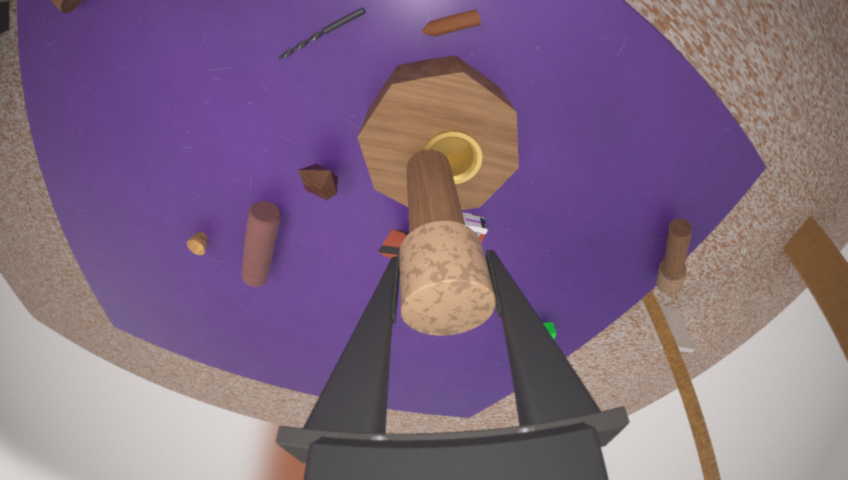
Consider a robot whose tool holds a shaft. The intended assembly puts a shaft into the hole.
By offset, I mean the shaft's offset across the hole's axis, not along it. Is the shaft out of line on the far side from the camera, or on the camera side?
On the far side from the camera, 3.2 mm.
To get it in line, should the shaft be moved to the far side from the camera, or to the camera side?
To the camera side, 3.2 mm.
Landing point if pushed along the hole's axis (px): (428, 166)
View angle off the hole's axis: 30°
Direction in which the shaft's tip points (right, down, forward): [-0.07, -0.68, 0.73]
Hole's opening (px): (452, 159)
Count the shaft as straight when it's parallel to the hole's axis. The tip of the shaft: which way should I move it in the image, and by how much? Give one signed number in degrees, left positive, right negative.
-3°
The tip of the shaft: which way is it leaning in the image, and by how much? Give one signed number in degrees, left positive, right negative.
3°
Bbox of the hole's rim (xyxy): [429, 139, 474, 178]
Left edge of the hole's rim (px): (429, 161)
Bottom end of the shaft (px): (428, 168)
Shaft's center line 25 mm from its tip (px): (431, 191)
